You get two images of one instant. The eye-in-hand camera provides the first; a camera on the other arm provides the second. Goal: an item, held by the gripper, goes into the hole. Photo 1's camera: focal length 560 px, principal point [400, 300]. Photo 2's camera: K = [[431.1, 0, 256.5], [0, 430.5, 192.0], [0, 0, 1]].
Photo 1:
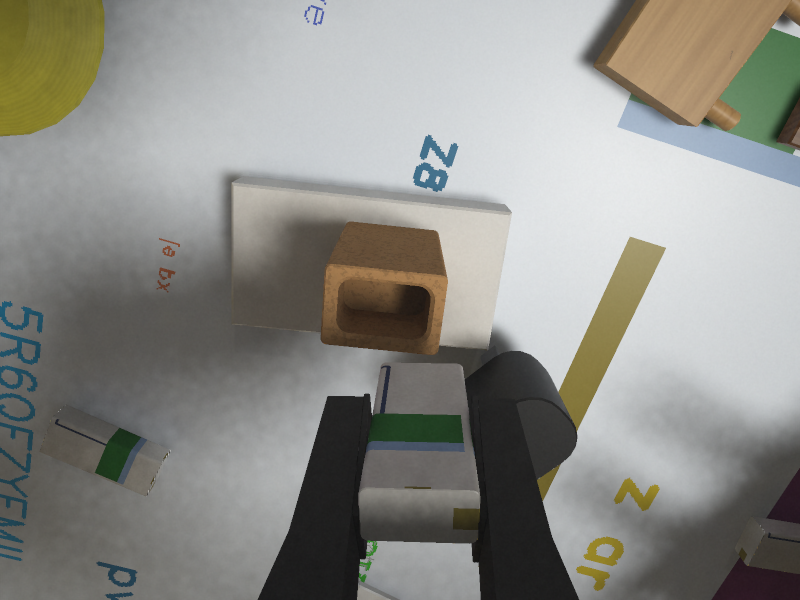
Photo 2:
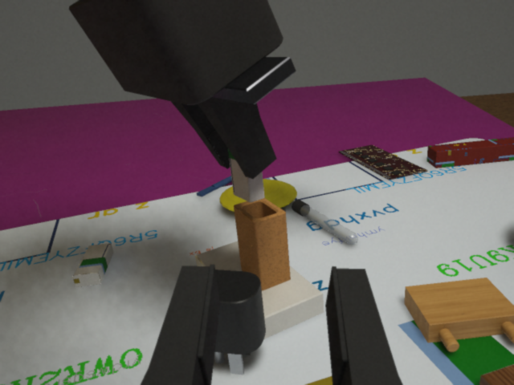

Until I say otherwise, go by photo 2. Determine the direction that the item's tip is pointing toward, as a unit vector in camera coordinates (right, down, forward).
[0.09, 0.93, 0.36]
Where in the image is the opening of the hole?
[258, 208]
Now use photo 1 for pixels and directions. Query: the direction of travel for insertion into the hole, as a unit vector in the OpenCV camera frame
[0.02, -0.35, 0.94]
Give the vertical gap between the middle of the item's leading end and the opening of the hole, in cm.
1.4
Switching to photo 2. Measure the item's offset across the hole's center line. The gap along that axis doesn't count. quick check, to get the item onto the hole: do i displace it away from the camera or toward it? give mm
away from the camera, 13 mm
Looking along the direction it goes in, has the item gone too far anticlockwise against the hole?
Yes
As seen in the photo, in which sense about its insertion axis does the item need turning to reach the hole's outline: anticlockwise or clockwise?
clockwise
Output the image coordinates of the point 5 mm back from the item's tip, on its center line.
[247, 186]
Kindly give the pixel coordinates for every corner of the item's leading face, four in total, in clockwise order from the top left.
[232, 194], [247, 189], [265, 197], [250, 203]
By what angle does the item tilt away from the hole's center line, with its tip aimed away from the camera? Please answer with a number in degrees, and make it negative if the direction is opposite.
-2
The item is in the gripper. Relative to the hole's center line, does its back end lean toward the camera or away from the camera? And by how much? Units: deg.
2° away
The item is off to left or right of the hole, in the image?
Left
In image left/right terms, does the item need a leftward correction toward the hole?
No
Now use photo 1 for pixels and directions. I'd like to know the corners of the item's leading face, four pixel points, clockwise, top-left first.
[380, 362], [463, 363], [461, 403], [381, 401]
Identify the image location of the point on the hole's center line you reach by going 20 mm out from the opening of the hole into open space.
[378, 350]
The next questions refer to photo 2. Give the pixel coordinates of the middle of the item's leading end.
[248, 196]
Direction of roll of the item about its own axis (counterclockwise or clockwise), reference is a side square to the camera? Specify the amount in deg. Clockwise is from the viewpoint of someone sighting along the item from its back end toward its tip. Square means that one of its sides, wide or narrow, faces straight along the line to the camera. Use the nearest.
31° counterclockwise
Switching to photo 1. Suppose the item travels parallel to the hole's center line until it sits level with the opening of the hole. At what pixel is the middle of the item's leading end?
[420, 354]
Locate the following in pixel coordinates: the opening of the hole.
[382, 311]
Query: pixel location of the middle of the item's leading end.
[421, 382]
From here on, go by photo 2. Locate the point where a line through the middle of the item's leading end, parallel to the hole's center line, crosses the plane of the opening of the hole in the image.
[251, 219]
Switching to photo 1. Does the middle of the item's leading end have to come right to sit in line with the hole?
no
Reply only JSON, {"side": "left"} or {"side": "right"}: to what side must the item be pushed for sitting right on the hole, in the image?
{"side": "left"}
